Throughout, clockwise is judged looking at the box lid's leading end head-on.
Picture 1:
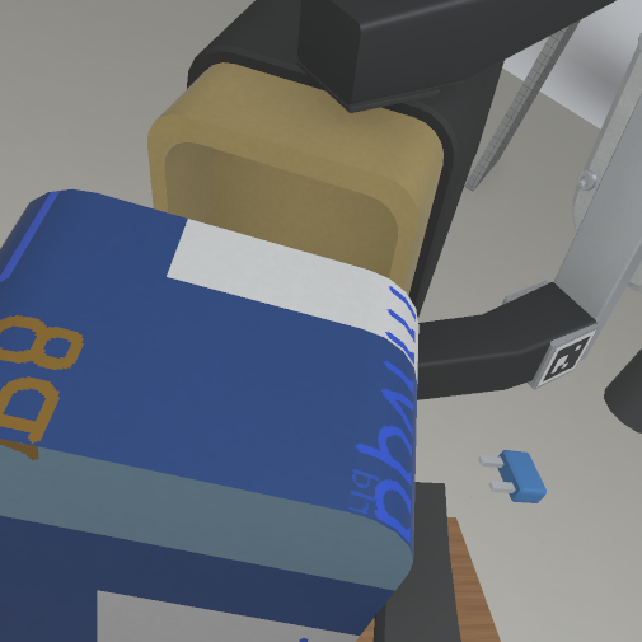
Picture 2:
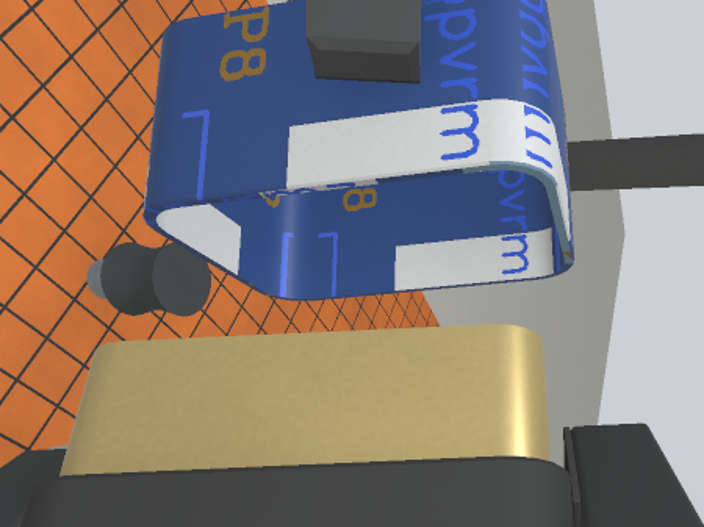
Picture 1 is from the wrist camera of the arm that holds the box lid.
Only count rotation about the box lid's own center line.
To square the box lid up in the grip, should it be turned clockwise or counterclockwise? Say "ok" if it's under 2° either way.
Clockwise
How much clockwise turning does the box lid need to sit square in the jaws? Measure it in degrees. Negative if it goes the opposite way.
17
